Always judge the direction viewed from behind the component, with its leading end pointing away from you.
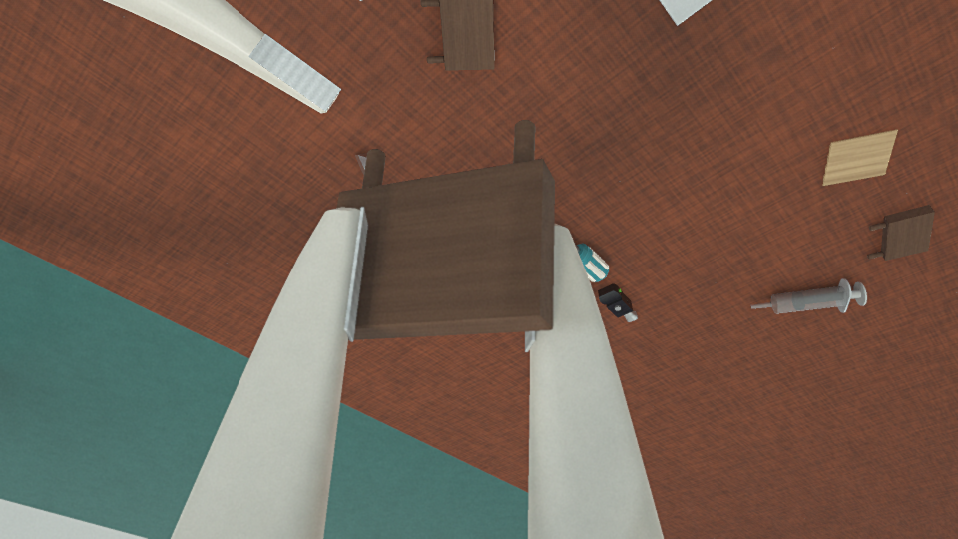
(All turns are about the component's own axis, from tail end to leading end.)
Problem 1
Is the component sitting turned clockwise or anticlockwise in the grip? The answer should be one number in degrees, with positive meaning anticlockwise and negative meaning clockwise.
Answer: 27
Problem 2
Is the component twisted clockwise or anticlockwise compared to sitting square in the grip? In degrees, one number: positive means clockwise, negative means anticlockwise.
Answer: -27
